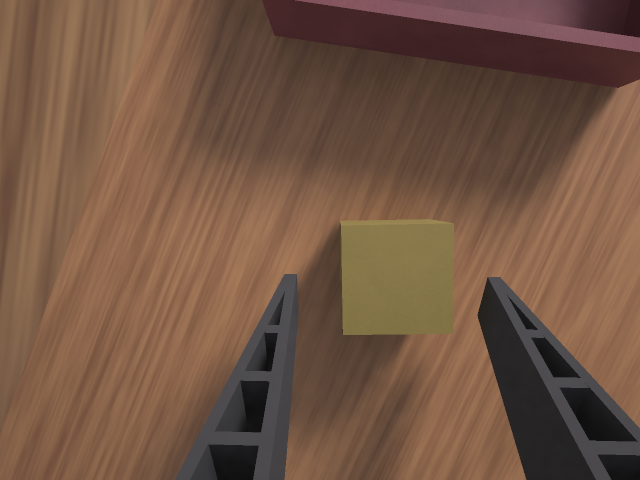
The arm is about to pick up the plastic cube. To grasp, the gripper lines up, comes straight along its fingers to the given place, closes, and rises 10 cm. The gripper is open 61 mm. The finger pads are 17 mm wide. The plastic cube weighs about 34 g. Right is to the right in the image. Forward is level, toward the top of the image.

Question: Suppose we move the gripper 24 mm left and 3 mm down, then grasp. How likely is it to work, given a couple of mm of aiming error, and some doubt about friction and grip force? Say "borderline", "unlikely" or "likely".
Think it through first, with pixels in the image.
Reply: Open fingertips: (228, 290) and (407, 293)
Their height above the table: 18 mm
Way in: a finger hits the plastic cube at (414, 333).
Answer: unlikely
